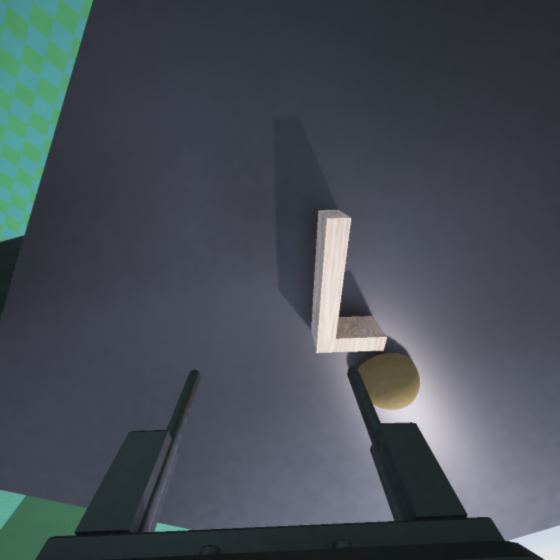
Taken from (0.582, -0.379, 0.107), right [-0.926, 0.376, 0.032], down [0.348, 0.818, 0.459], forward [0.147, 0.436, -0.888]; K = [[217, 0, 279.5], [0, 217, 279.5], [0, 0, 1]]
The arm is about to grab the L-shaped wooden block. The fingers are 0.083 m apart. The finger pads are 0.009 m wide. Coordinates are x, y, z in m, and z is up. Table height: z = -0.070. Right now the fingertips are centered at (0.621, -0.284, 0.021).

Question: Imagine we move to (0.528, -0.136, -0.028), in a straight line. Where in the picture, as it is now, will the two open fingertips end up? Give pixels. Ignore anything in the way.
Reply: (376, 399) and (457, 397)

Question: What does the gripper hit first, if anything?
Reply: Nothing

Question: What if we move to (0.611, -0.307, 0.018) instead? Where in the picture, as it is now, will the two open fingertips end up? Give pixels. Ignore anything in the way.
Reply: (196, 335) and (353, 332)

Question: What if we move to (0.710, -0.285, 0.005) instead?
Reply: (94, 389) and (216, 386)
